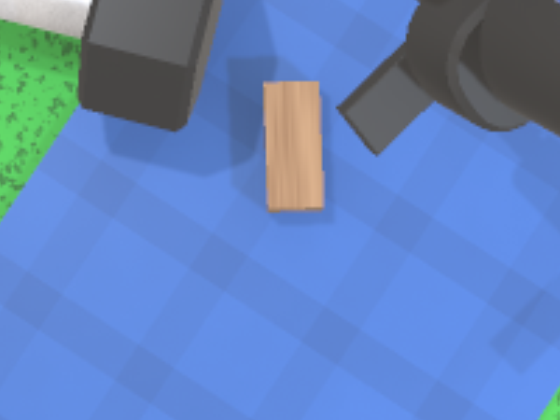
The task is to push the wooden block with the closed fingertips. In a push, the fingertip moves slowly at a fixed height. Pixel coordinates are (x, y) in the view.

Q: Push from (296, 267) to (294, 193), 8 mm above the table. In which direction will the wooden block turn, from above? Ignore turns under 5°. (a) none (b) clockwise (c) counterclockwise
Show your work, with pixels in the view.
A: In the view, it goes mostly up.
The center of mass is at (293, 146).
The push's line passes through the center of mass.
Pushing up, through the center of mass, slides it with almost no turn.
Answer: a
